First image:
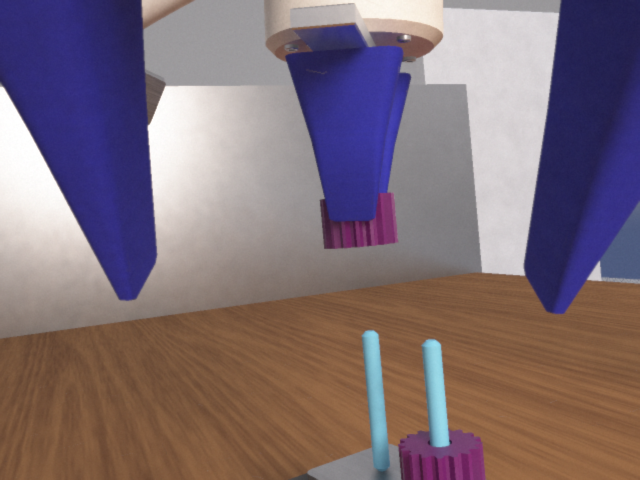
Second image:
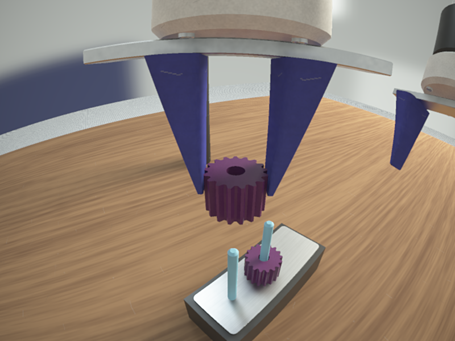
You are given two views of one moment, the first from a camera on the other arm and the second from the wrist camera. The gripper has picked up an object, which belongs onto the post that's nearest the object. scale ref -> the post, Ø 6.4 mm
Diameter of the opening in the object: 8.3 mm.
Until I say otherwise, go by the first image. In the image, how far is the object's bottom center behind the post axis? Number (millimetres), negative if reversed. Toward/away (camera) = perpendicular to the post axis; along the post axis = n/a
-0.5
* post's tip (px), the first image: x=369, y=331
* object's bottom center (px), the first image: x=361, y=245
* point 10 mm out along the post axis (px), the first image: x=367, y=305
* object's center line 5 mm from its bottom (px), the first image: x=359, y=232
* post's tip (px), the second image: x=233, y=250
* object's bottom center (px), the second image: x=235, y=204
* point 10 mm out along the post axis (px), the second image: x=233, y=238
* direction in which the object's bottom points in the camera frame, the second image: [0.00, 0.87, 0.49]
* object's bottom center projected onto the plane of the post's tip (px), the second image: x=234, y=250
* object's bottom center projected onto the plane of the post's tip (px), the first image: x=368, y=331
